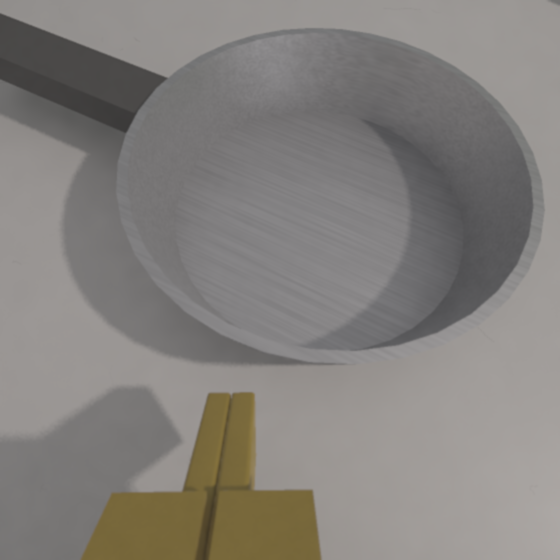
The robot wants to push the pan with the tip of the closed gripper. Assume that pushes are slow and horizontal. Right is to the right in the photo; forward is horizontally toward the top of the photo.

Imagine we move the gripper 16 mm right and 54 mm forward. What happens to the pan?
It slides along with almost no turn.

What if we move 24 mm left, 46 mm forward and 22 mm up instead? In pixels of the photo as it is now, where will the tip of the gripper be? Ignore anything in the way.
(140, 220)
